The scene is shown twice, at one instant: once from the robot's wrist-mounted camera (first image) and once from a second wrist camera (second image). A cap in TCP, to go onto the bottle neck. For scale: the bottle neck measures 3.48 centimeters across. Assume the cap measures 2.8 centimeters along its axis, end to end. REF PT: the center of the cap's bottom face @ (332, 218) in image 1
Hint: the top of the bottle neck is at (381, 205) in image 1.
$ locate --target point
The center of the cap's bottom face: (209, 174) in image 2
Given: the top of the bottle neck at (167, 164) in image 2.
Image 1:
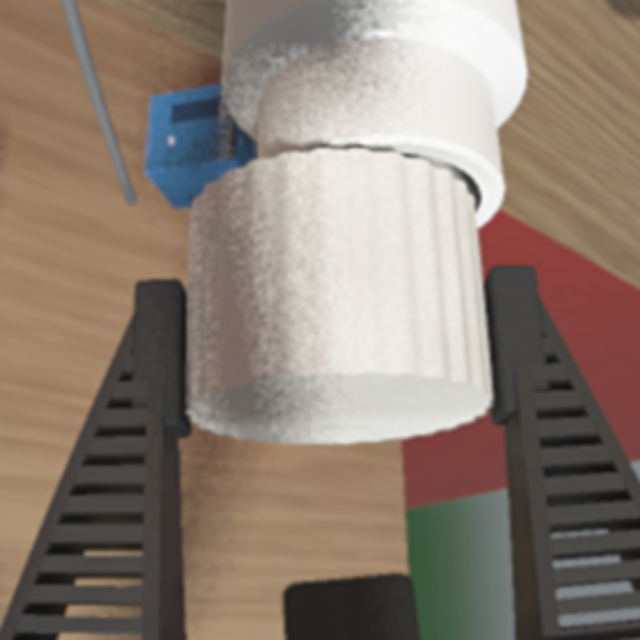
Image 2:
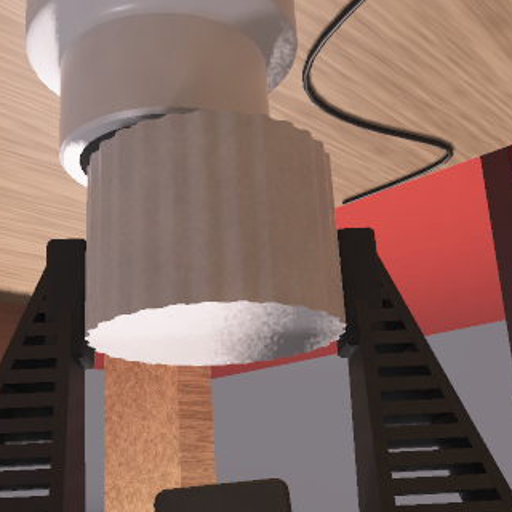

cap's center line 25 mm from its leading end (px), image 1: (339, 392)
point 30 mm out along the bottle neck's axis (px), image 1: (391, 411)
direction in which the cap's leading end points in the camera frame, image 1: [-0.05, -0.95, 0.30]
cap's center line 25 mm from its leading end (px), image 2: (215, 320)
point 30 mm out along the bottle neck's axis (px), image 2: (173, 343)
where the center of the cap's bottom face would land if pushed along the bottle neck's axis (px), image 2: (209, 163)
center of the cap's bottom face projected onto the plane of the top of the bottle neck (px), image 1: (332, 205)
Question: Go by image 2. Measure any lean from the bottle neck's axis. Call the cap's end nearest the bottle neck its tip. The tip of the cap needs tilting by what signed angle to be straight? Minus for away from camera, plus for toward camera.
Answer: +2°
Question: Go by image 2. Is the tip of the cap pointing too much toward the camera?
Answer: No
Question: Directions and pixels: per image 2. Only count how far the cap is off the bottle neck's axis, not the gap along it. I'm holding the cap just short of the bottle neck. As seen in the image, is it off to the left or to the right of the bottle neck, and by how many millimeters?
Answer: To the right, 6.9 mm
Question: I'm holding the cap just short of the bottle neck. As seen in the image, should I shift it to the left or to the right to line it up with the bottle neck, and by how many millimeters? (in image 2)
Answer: To the left, 6.9 mm
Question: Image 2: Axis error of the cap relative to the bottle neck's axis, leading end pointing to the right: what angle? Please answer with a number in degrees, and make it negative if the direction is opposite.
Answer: 1
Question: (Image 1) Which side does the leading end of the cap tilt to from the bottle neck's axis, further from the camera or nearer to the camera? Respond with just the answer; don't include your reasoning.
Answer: nearer
